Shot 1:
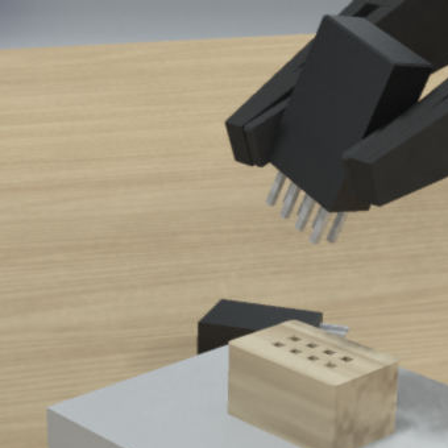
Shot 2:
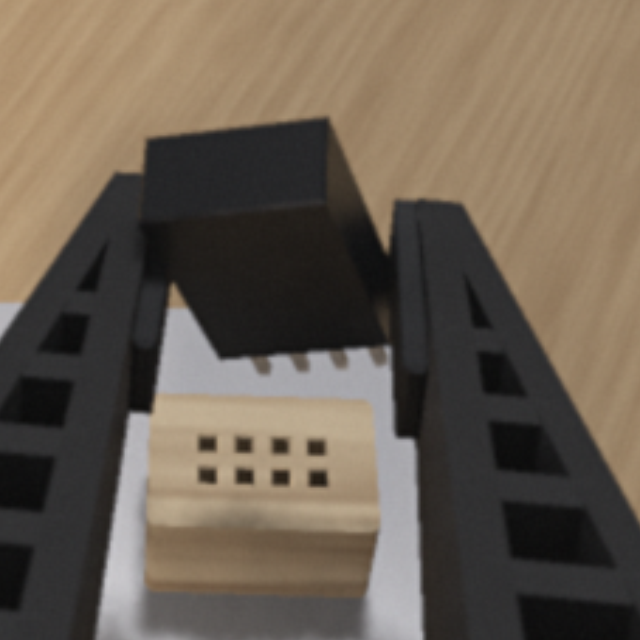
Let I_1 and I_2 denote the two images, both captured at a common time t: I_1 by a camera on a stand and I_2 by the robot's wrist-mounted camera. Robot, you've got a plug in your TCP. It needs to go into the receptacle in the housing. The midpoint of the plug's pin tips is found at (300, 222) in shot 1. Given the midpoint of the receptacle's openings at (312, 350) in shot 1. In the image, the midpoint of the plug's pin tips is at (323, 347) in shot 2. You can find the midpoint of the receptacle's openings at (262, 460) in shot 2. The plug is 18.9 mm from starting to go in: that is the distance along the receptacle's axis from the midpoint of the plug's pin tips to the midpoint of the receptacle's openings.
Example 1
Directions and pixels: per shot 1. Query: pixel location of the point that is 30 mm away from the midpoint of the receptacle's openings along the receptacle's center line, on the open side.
(321, 155)
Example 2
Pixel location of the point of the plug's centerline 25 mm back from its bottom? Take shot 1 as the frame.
(366, 68)
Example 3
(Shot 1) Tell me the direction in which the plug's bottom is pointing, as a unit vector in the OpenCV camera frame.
[-0.31, 0.82, 0.49]
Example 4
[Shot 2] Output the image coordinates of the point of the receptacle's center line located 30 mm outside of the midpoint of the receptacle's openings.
(284, 259)
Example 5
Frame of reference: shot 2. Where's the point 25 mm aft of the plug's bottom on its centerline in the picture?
(247, 198)
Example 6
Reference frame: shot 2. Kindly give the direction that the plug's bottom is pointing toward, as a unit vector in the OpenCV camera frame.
[0.30, 0.59, 0.75]
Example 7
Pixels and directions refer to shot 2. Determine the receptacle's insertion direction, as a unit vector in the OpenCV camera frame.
[-0.03, 0.72, 0.69]
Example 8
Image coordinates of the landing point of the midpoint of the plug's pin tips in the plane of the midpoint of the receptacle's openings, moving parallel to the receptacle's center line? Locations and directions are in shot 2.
(306, 468)
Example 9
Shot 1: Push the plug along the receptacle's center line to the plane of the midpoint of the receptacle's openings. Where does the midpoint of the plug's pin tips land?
(295, 341)
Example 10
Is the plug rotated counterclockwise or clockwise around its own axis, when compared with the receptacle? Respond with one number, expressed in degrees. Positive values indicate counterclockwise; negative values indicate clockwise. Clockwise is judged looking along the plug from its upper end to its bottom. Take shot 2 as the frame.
-4
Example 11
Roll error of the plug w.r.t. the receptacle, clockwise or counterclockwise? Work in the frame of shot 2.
Clockwise
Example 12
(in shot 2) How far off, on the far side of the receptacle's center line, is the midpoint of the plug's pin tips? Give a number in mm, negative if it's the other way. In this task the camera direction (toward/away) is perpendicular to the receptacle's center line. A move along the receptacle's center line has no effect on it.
-0.2
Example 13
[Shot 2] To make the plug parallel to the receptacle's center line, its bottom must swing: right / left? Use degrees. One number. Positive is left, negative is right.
+18
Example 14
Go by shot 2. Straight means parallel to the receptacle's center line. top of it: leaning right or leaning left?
left
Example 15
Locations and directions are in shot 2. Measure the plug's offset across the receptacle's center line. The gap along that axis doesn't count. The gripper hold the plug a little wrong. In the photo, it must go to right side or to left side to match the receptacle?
Left side
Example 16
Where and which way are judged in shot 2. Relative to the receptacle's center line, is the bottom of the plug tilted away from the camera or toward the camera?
Away
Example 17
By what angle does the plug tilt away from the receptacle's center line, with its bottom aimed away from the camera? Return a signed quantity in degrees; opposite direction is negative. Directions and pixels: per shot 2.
+11
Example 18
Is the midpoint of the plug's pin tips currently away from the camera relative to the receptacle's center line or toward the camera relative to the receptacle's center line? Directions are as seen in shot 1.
Away
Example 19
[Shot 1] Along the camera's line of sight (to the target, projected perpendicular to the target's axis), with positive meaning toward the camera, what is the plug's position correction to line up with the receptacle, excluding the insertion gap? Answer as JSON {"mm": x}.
{"mm": 3.4}
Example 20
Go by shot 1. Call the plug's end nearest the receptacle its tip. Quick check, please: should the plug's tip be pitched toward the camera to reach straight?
Yes
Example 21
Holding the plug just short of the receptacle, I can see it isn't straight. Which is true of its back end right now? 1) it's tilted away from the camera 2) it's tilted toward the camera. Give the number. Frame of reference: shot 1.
2
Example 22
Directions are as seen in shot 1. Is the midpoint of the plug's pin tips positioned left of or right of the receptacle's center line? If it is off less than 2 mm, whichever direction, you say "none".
Left
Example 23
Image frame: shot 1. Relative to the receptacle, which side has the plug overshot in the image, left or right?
Left
